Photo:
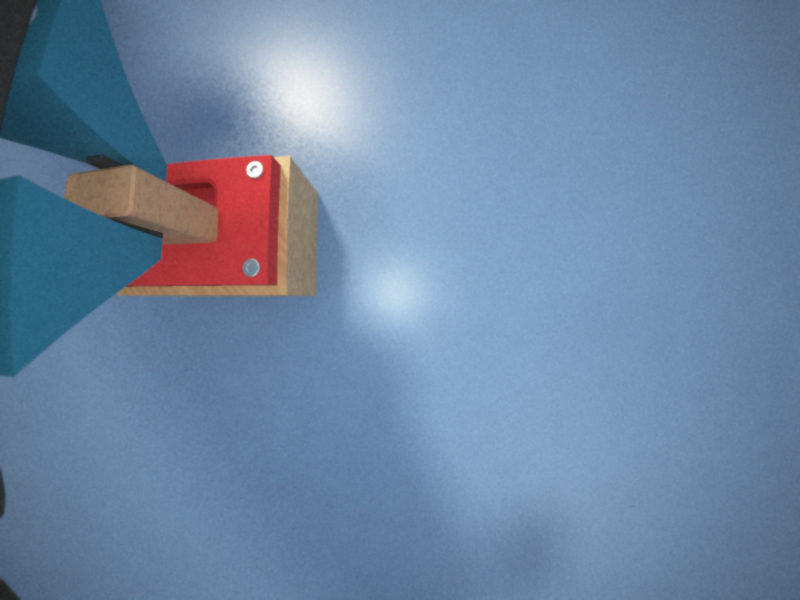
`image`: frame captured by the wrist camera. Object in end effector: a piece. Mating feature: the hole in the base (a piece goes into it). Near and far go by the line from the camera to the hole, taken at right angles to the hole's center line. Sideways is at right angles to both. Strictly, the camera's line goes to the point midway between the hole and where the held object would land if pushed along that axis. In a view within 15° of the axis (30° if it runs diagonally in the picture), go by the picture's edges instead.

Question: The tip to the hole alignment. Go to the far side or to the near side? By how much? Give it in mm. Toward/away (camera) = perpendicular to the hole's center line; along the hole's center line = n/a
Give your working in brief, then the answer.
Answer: Tip at [188, 226], hole at [177, 207]
Gap along the axis ≈ 0.2 mm
Pushed straight in, it lands at [189, 226]
Its miss has a component of 17.8 px to the near side
Scale that way ≈ 2.34 px/mm
Offset = 17.8 / 2.34 = 7.6 mm
=> far side, 7.6 mm

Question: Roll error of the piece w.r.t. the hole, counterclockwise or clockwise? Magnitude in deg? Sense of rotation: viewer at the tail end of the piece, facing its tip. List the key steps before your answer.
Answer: Across its tip, its midline runs from [188, 241] to [189, 210]
Matched to the hole, that would run from [188, 241] to [189, 210]
So it's rolled about 0°
=> 0°

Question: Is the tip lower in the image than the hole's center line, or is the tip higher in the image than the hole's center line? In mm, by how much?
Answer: lower, 4.6 mm

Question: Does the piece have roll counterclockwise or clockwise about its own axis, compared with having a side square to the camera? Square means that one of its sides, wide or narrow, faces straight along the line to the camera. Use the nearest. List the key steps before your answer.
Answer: Across its tip, its midline runs from [188, 241] to [189, 210]
Square to the camera, that would run from [183, 240] to [194, 211]
So it's rolled about 19° counterclockwise
=> counterclockwise

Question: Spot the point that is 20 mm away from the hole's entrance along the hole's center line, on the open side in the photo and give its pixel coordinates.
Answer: [149, 196]

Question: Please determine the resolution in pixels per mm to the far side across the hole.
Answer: 2.3

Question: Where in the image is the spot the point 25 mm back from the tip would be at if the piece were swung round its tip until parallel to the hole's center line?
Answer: [154, 213]
